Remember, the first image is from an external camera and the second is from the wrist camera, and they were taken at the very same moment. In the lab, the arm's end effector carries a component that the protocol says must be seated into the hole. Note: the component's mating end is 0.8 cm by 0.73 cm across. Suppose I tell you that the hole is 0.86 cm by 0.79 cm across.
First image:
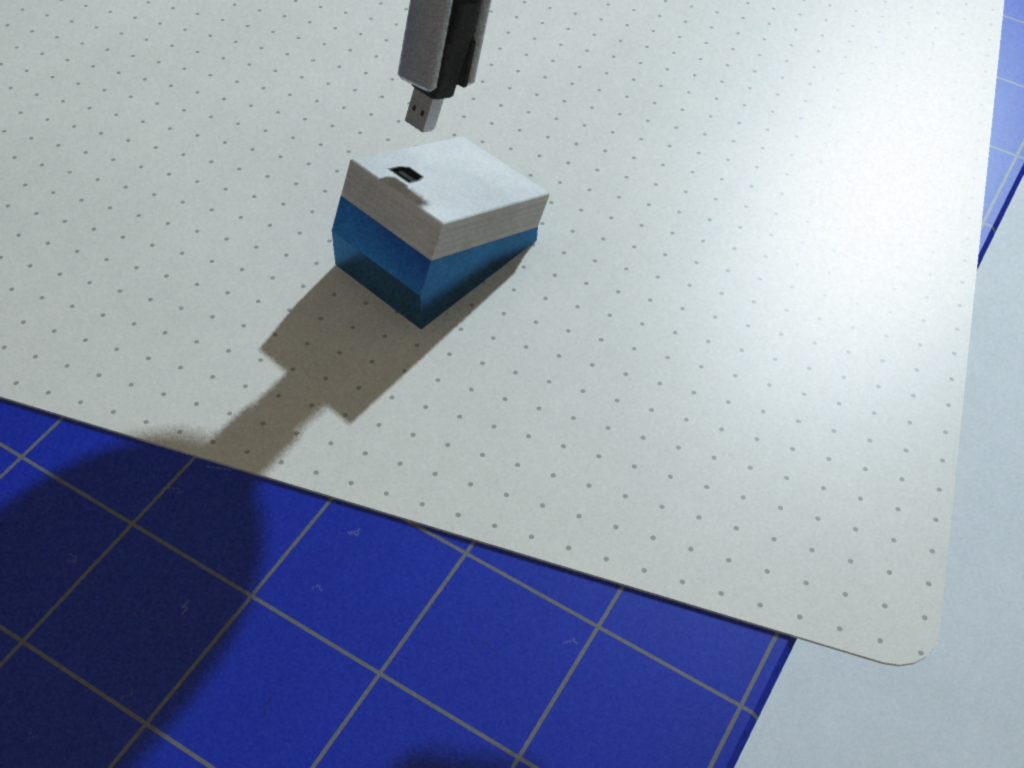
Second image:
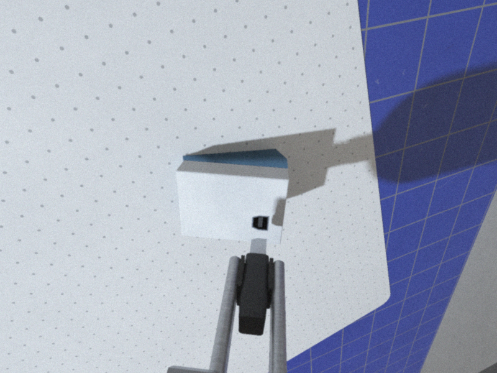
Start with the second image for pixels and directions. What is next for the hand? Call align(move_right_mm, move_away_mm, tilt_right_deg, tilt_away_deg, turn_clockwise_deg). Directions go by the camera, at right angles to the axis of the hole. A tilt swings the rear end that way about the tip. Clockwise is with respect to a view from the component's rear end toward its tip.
align(0.0, -0.1, 0, 0, 0)
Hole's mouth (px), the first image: (407, 173)
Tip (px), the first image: (421, 125)
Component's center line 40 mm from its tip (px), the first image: (457, 4)
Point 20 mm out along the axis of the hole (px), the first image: (423, 117)
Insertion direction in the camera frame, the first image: [-0.30, 0.78, 0.54]
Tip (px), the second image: (258, 244)
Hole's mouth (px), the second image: (260, 222)
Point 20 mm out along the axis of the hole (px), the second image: (258, 248)
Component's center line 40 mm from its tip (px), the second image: (251, 319)
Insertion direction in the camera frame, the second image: [0.08, -0.47, 0.88]
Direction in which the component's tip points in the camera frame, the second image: [0.09, -0.47, 0.88]
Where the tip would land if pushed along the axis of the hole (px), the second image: (260, 223)
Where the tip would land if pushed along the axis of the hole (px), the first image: (407, 173)
